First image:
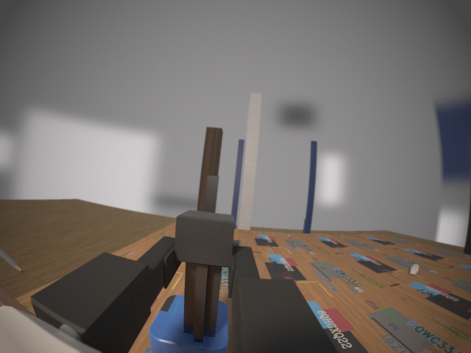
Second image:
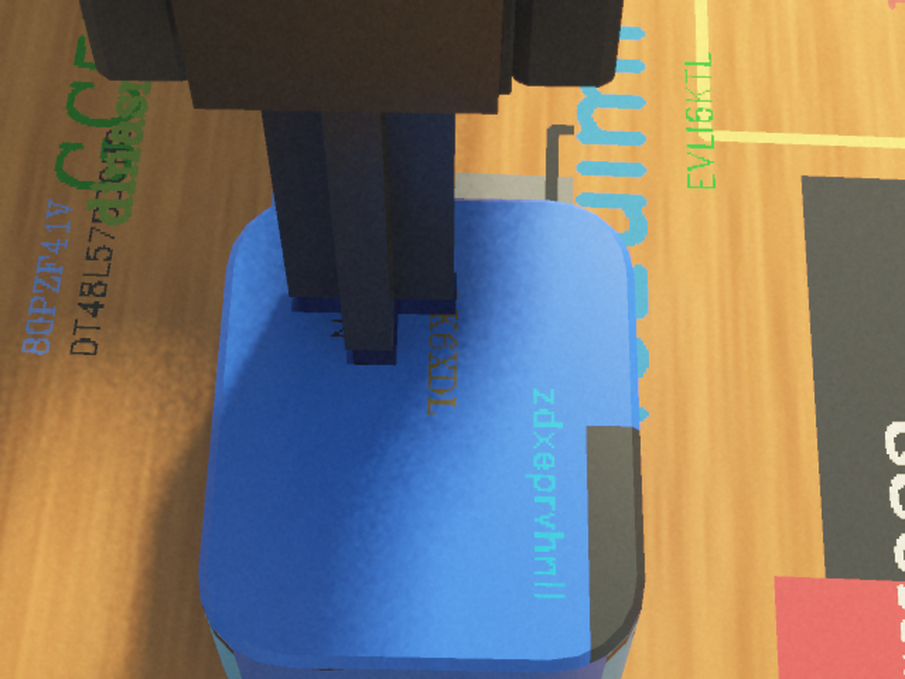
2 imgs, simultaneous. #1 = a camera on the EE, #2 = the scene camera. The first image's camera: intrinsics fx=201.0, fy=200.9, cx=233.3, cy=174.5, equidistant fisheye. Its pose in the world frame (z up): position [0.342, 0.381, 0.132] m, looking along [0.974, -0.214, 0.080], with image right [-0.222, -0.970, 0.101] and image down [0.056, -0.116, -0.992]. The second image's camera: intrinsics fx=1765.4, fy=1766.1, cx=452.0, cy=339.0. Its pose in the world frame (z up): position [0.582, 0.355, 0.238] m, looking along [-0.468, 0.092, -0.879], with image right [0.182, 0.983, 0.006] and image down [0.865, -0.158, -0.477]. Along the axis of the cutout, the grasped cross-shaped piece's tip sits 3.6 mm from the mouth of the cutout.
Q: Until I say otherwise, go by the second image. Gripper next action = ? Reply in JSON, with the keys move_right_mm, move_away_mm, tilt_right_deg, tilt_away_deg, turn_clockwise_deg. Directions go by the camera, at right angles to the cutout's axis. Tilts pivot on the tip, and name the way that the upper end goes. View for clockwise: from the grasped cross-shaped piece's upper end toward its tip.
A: {"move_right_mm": 0.2, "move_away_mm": -0.1, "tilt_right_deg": 0, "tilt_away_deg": 0, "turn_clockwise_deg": 0}
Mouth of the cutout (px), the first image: (199,332)
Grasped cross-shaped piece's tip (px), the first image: (200,329)
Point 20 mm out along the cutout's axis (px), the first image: (200,311)
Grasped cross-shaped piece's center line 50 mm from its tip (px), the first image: (203,269)
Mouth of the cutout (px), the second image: (374,292)
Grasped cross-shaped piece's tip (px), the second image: (372,278)
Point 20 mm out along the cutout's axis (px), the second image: (369,213)
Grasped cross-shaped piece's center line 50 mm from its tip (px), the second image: (356,48)
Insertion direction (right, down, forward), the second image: [-0.01, 0.48, 0.88]
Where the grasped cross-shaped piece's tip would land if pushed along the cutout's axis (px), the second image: (373,291)
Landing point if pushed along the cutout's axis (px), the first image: (199,332)
